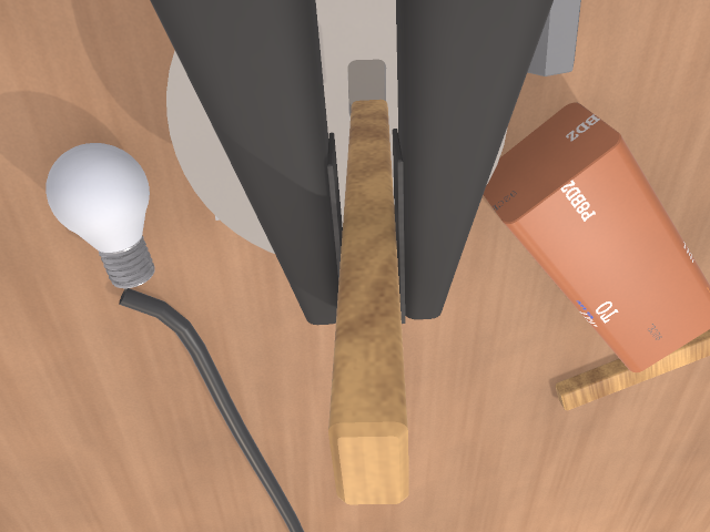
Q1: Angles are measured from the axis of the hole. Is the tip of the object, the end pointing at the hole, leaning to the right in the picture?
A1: Yes
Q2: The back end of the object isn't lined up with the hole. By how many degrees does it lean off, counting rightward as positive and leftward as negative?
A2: -2°
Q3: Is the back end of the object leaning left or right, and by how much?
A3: Left, 2°
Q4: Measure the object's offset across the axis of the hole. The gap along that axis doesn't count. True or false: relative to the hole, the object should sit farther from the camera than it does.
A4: False
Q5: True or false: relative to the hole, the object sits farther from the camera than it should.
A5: True
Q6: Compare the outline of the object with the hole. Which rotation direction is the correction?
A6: Clockwise
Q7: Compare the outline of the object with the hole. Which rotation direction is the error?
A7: Counterclockwise
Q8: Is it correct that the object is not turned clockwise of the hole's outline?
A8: Yes
